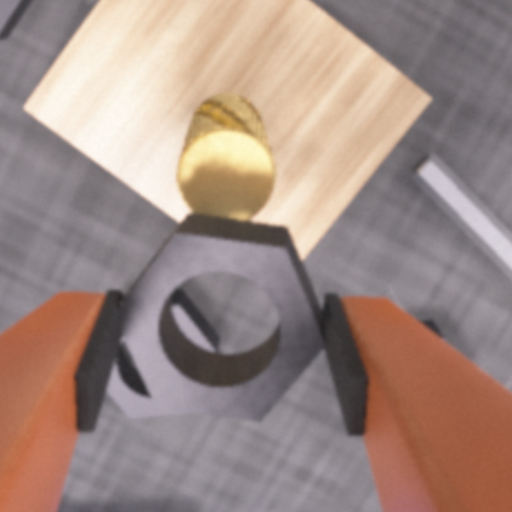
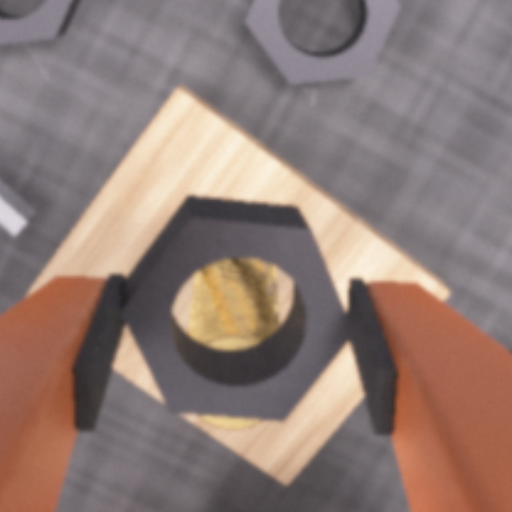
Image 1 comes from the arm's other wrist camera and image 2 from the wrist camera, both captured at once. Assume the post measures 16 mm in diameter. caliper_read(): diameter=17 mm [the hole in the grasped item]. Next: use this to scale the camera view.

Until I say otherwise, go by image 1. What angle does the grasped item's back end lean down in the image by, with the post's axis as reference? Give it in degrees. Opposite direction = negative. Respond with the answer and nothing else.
0
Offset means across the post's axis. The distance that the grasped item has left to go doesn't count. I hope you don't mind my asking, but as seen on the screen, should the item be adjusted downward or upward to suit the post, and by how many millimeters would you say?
Upward, 17.2 mm
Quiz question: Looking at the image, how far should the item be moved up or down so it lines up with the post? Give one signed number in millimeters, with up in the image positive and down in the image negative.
+17.2 mm
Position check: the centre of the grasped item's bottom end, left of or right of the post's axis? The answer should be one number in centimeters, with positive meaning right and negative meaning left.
0.00
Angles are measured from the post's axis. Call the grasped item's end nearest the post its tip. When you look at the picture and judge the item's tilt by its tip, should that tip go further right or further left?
The tip should go further left.
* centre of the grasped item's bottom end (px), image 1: [227, 300]
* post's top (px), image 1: [225, 178]
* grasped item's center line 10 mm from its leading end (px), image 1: [221, 322]
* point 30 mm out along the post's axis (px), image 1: [225, 221]
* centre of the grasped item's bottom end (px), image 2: [231, 290]
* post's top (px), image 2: [233, 384]
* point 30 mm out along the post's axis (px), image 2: [232, 477]
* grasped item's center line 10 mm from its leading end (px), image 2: [237, 314]
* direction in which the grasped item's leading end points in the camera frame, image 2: [-0.12, -0.28, 0.95]
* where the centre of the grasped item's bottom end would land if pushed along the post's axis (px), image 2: [231, 273]
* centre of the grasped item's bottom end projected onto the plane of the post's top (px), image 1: [227, 285]
